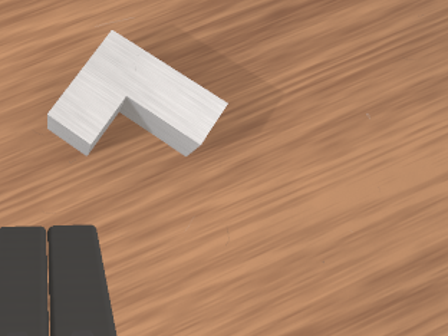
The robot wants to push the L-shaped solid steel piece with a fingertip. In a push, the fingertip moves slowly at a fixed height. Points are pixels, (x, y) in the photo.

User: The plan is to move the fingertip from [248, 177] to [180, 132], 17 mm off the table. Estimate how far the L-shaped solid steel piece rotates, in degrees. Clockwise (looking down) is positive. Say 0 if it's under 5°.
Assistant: 0
